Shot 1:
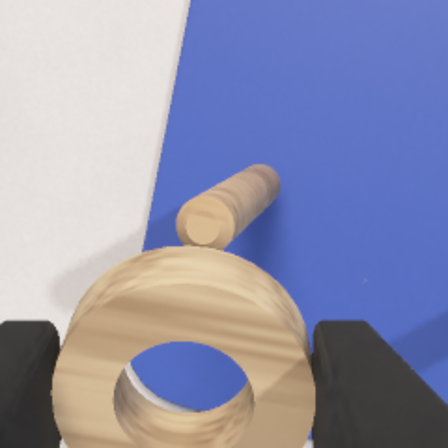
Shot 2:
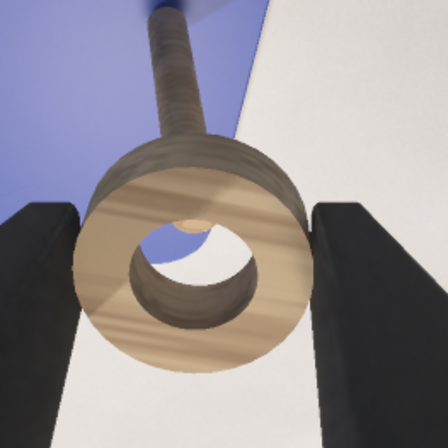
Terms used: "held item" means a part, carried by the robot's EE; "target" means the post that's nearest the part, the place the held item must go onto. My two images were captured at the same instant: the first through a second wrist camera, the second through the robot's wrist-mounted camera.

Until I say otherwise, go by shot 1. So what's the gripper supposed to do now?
Swing the part's rear end 8° left and 14° up in the image, pivoting on its leading end. Move the part 12 mm up in the image. Then guide it straight on.
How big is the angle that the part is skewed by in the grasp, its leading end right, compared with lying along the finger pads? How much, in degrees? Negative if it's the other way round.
0
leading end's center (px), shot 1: (188, 357)
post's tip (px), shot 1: (202, 227)
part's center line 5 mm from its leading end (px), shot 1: (186, 380)
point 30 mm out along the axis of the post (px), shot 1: (143, 271)
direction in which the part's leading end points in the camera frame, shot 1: [0.00, -0.47, 0.88]
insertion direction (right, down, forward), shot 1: [0.14, -0.24, 0.96]
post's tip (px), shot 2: (197, 221)
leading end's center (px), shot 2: (197, 234)
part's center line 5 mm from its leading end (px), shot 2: (195, 256)
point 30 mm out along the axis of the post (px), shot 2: (224, 394)
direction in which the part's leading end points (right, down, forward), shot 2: [0.00, -0.47, 0.88]
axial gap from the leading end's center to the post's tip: 15 mm
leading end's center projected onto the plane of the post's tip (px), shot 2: (185, 154)
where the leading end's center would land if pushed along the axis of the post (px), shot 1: (212, 325)
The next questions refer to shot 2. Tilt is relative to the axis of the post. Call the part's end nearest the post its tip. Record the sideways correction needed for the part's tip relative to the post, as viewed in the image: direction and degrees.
Left, 7°
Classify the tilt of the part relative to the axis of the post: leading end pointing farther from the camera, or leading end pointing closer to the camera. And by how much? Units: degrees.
15° farther
